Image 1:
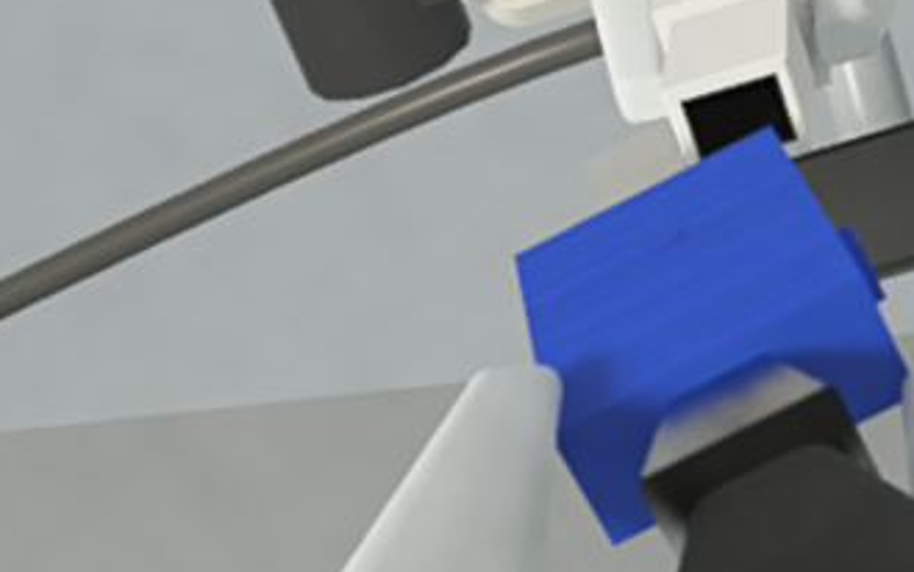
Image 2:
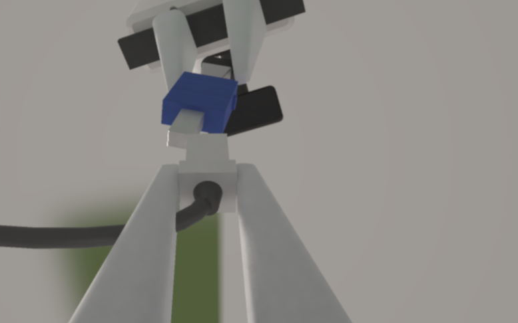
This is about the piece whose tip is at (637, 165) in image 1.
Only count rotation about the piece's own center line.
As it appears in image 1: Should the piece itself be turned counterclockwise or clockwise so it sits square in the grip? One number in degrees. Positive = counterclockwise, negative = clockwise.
-25
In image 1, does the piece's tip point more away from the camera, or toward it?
away
